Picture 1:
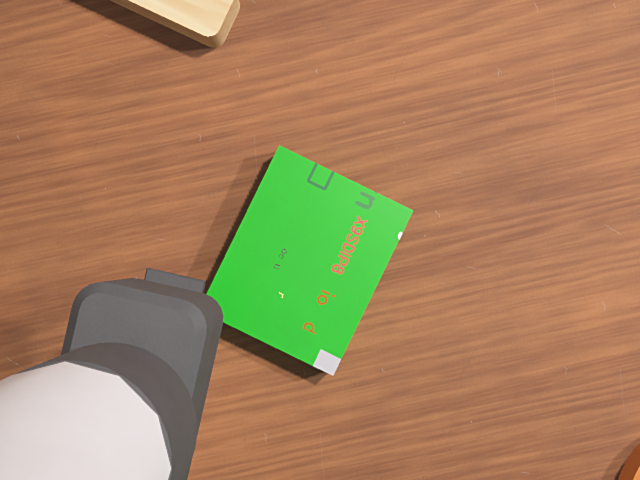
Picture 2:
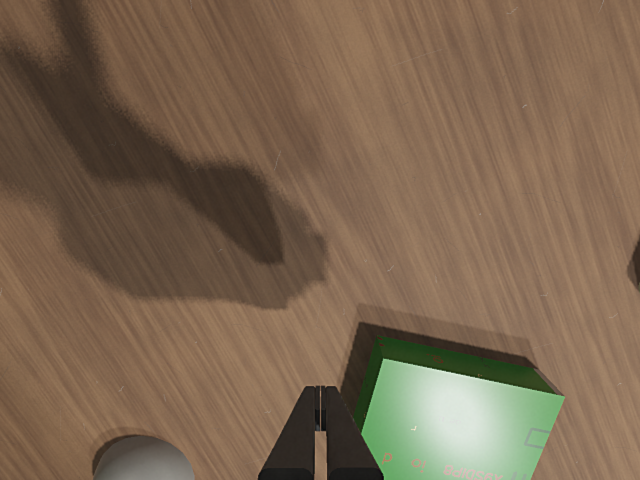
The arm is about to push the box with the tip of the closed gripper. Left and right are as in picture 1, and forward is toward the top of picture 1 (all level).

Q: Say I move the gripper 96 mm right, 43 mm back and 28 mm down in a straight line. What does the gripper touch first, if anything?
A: Nothing
